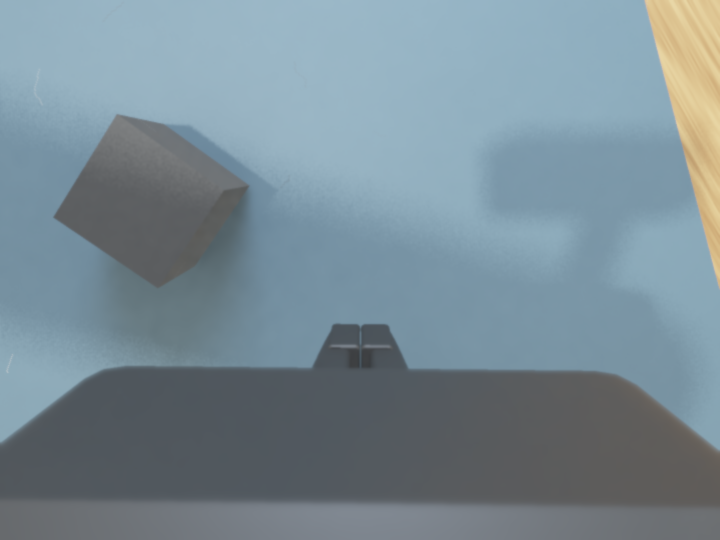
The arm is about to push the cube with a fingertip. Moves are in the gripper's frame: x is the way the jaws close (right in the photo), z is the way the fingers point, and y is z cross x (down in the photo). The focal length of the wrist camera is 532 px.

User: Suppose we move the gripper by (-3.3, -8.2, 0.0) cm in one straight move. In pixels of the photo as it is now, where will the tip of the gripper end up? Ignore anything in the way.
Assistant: (248, 80)

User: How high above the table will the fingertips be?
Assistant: 2.9 cm

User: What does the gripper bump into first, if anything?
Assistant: Nothing
